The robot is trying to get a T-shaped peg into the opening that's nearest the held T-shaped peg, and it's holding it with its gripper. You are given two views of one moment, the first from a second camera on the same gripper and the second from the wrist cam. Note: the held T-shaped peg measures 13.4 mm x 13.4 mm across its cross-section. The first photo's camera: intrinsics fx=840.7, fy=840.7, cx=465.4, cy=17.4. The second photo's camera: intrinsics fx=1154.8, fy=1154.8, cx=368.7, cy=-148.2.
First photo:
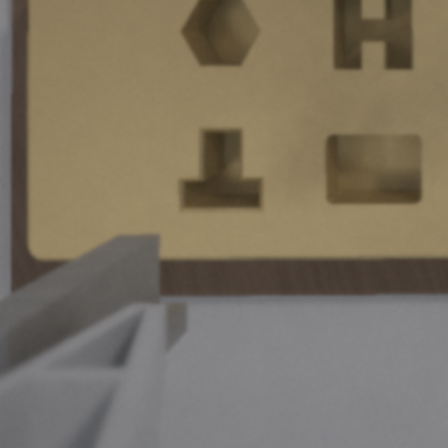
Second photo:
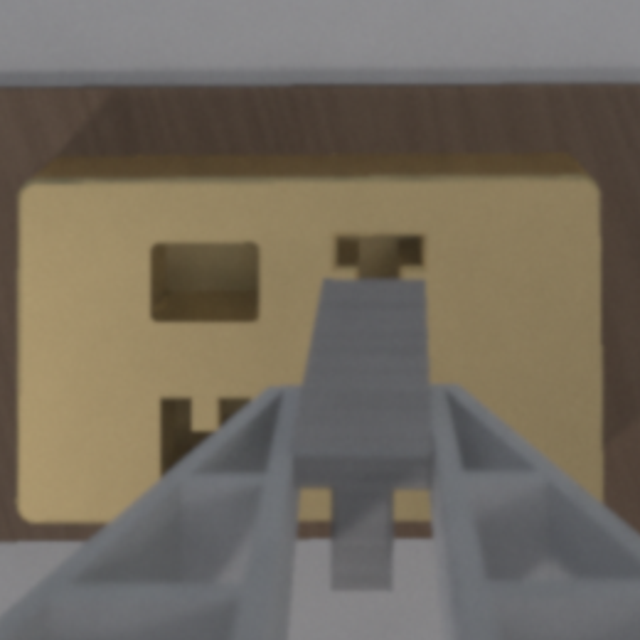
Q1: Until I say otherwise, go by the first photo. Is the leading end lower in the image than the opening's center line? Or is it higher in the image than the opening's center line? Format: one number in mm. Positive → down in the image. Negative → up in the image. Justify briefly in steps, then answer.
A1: Leading end at (139, 282), opening at (220, 170)
Gap along the axis ≈ 43.6 mm
Pushed straight in, it lands at (227, 214)
Its miss has a component of 43.9 px down in the image
Scale that way ≈ 5.23 px/mm
Offset = 43.9 / 5.23 = 8.4 mm
Final answer: 8.4

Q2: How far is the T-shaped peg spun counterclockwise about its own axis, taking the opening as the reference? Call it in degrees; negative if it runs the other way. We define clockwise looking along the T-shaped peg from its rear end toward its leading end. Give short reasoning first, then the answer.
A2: Across its leading end, its midline runs from (139, 327) to (140, 237)
Matched to the opening, that would run from (139, 327) to (140, 237)
So it's rolled about 0°
Final answer: 0

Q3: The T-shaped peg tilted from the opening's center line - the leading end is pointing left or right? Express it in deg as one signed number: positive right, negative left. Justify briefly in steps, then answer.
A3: Leading end at (139, 282)
20 mm back along its center line: (80, 327)
If it were straight, that would be at (73, 333)
The difference has a component of 6.9 px right
At about 8.63 px/mm, that's 6.9 / 8.63 = 0.8 mm
Its rear end leans asin(0.8 / 20) = 2° that way, so its leading end points left
Final answer: -2

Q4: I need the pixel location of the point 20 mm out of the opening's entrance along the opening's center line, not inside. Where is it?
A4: (186, 189)

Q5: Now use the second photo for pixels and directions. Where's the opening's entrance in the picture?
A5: (379, 281)

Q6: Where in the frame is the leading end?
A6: (374, 328)

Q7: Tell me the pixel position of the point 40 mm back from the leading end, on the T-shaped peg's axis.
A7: (362, 501)

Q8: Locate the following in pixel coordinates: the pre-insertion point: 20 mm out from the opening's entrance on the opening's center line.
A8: (381, 325)

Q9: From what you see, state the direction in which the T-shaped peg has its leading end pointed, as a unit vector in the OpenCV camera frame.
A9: [0.03, 0.00, 1.00]

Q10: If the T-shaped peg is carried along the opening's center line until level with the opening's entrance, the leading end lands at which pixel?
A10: (371, 230)
